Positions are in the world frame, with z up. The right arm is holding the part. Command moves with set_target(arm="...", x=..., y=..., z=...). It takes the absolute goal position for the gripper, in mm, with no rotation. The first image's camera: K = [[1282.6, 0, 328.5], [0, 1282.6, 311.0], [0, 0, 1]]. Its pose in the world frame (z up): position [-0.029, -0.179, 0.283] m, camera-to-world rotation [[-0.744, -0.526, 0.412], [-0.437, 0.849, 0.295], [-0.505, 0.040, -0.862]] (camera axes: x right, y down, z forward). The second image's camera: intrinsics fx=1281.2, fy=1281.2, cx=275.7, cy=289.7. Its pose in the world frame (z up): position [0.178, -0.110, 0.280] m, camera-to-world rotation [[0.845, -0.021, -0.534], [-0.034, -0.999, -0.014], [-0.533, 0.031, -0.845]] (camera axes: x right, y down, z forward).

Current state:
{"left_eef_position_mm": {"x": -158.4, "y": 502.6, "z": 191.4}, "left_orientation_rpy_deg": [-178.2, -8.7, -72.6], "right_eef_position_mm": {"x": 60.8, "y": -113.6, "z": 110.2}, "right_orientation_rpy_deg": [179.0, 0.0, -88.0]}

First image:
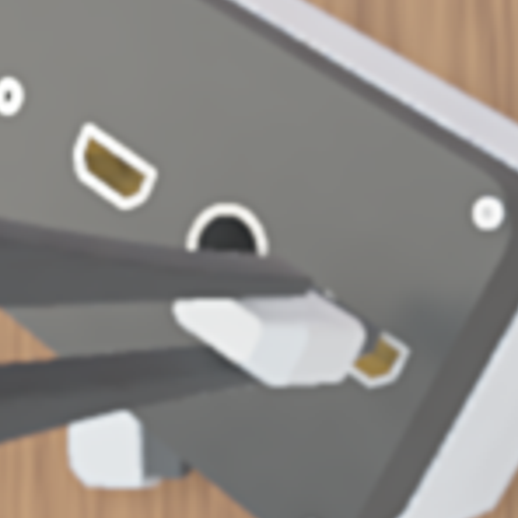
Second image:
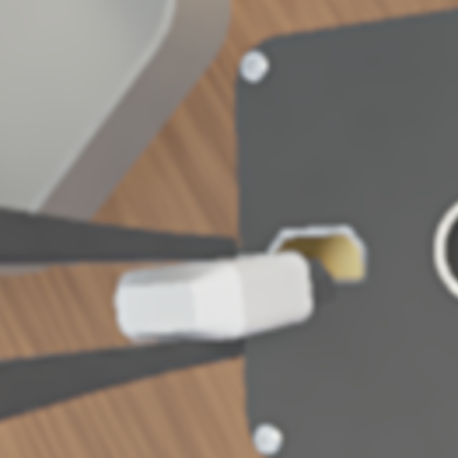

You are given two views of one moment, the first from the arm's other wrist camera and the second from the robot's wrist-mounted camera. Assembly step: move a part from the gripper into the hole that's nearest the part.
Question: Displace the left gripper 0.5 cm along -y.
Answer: set_target(arm="left", x=-158.4, y=497.6, z=191.4)

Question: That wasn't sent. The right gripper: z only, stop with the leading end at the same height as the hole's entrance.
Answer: set_target(arm="right", x=60.8, y=-113.6, z=100.4)
